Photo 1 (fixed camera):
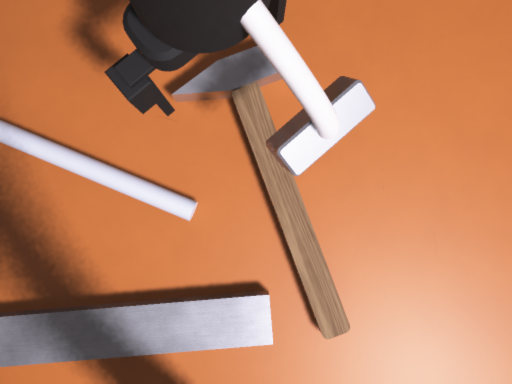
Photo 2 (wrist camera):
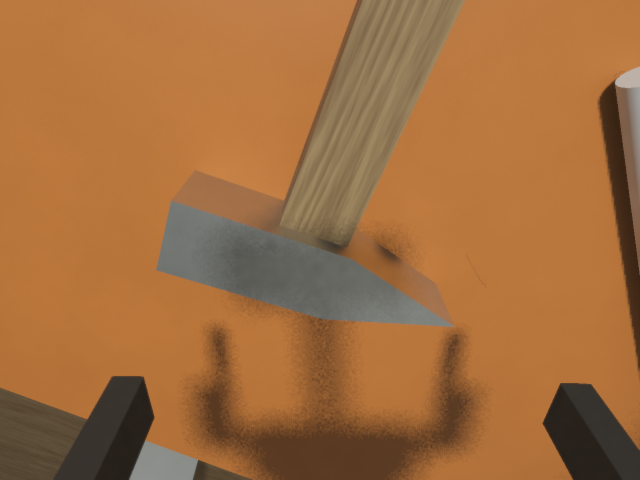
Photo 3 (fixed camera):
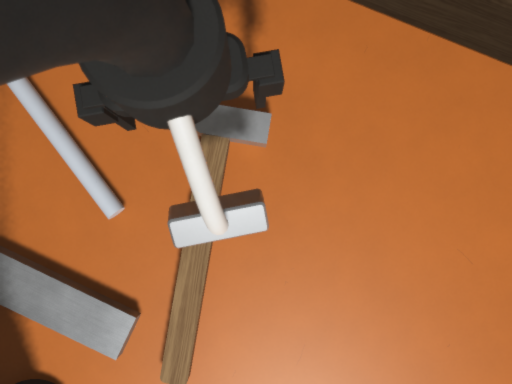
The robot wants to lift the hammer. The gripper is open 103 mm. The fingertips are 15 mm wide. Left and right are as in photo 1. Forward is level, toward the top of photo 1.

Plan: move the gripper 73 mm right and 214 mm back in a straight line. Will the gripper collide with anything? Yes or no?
No
